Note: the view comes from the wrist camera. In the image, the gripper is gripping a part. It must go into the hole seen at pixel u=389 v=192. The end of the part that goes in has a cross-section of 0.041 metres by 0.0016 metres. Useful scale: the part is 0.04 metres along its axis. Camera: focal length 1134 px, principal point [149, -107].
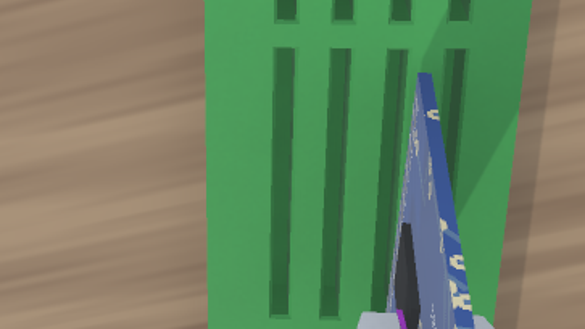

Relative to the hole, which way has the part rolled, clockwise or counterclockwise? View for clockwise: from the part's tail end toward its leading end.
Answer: clockwise
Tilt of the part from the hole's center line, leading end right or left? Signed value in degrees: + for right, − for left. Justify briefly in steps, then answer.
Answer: Leading end at [405, 209]
10 mm back along its center line: [412, 265]
If it were straight, that would be at [417, 264]
The difference has a component of 5.7 px left
At about 8.59 px/mm, that's 5.7 / 8.59 = 0.7 mm
Its tail end leans asin(0.7 / 10) = 4° that way, so its leading end points right
Answer: 4
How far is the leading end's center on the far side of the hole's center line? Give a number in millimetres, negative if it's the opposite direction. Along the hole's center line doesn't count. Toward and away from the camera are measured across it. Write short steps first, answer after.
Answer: Leading end at [405, 209], hole at [389, 192]
Gap along the axis ≈ 0.4 mm
Pushed straight in, it lands at [405, 207]
Its miss has a component of 16.5 px to the far side
Scale that way ≈ 6.41 px/mm
Offset = 16.5 / 6.41 = 2.6 mm
Answer: 2.6
